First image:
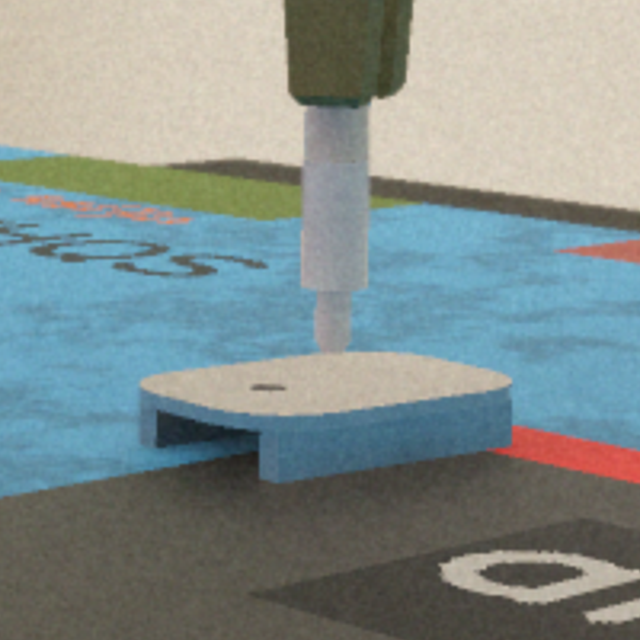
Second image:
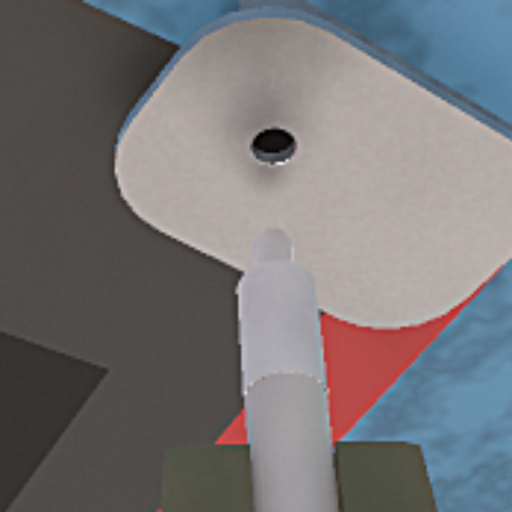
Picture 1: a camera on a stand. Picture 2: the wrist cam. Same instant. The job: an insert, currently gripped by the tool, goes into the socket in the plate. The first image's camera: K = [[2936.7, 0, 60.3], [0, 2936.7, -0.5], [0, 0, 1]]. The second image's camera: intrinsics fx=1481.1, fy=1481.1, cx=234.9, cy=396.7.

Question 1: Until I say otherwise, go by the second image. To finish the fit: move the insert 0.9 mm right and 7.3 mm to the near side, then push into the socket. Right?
Yes. It's already straight, so go ahead.

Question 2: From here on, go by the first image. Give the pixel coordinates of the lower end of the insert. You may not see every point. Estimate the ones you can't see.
(332, 351)

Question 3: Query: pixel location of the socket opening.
(268, 387)

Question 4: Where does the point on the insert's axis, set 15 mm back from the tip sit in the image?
(335, 215)

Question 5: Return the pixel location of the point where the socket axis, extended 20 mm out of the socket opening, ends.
(271, 207)

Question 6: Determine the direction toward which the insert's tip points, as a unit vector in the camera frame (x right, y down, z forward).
[-0.01, 1.00, 0.06]

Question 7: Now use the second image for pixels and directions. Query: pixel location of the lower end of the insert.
(272, 237)

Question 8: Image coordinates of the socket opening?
(273, 147)

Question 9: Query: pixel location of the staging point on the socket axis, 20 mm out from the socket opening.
(286, 292)

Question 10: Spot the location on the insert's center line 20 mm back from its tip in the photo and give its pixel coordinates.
(285, 389)

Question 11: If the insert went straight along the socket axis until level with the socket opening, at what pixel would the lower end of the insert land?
(269, 206)

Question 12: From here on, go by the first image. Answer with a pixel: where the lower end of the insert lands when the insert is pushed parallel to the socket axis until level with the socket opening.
(331, 392)

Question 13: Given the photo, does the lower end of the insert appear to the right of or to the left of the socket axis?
Right

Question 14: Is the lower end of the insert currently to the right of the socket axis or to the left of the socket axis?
Right
